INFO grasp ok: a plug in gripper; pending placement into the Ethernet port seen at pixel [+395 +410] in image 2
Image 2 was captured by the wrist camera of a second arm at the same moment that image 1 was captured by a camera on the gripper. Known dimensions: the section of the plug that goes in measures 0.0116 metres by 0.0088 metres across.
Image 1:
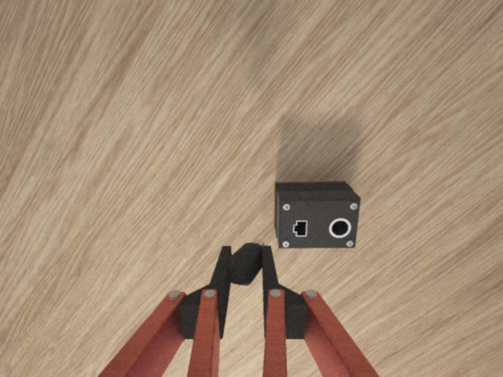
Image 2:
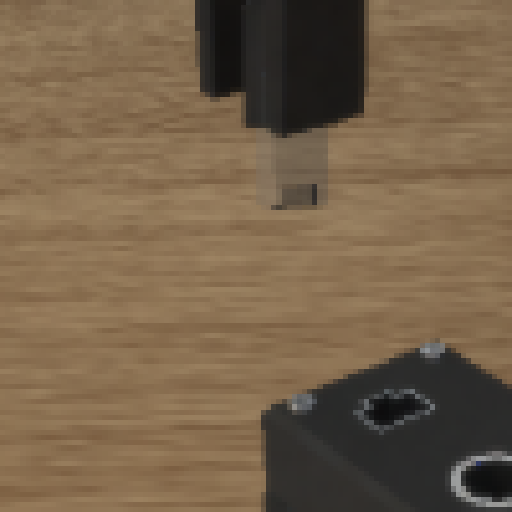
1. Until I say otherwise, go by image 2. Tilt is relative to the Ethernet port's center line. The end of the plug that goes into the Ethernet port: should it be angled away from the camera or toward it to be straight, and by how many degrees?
Away from the camera, 21°

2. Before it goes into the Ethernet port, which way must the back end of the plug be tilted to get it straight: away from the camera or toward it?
The back end must be tilted 21° toward the camera.

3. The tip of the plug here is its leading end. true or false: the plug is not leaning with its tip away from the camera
true

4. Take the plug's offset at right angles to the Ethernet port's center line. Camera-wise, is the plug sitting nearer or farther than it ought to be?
farther

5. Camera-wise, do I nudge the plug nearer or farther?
nearer

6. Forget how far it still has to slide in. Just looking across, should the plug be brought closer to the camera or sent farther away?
closer

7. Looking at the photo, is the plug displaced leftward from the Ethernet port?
Yes

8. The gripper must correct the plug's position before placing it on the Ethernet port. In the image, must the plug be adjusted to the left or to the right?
To the right

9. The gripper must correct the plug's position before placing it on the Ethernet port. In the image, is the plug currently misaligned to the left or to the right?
To the left
